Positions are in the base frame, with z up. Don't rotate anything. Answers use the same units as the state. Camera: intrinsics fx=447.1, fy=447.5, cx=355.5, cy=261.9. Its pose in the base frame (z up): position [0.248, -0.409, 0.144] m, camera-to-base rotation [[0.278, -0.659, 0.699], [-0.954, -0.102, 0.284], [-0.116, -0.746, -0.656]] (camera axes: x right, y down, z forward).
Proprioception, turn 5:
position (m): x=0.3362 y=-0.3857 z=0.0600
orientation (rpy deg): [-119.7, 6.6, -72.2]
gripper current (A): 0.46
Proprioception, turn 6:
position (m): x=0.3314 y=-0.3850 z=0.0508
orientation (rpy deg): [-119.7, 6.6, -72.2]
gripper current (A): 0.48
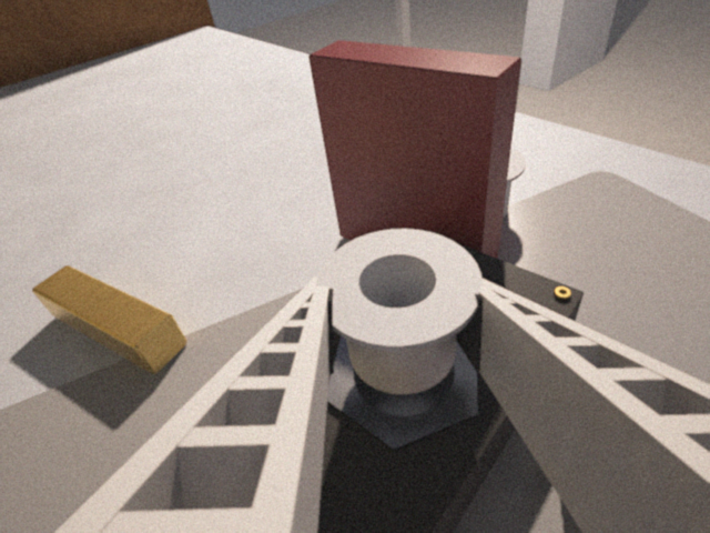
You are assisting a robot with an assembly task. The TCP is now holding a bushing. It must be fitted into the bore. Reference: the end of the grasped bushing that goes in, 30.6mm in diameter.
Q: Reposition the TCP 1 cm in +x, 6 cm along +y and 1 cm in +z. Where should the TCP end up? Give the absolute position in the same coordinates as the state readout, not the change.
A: x=0.3414 y=-0.3250 z=0.0608
